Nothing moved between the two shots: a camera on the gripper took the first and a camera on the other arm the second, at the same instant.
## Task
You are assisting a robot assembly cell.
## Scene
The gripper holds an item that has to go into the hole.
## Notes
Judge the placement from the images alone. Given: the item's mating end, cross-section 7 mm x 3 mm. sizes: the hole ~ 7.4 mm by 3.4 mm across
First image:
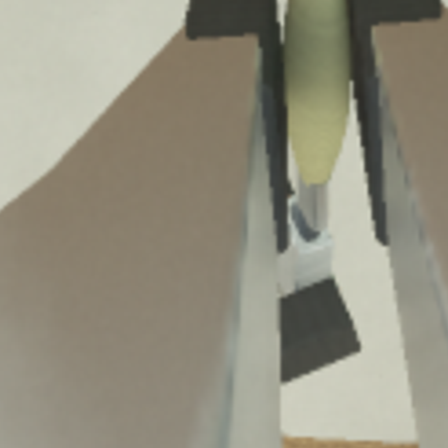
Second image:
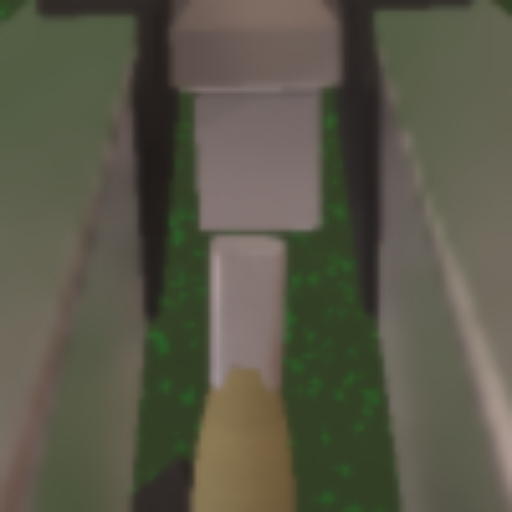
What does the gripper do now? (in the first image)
Swing the item's back end 3.3 degrees away from the camera, pivoting on its leading end. Turn it 5.2 degrees clockwise, as seen from its back end. Move the item 1.1 mm left and 0.7 mm away from the camera. Then push it straight in.
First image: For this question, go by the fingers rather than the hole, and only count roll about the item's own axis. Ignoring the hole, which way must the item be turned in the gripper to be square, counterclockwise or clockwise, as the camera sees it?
It must be turned clockwise in the gripper.
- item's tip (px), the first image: (312, 212)
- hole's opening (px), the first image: (304, 221)
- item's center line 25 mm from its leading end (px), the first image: (314, 137)
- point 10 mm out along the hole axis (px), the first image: (307, 191)
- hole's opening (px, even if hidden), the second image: (259, 210)
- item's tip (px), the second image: (247, 245)
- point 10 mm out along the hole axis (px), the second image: (261, 293)
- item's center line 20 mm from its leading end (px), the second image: (245, 403)
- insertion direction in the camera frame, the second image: [-0.02, -0.88, -0.47]
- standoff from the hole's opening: 4.6 mm
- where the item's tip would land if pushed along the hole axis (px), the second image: (246, 206)
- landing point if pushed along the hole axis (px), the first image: (310, 225)
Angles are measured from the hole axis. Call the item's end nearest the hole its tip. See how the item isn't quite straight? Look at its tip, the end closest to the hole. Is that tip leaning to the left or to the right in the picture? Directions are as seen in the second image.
Right
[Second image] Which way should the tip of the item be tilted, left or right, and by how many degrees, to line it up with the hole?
Left, 2.1 degrees
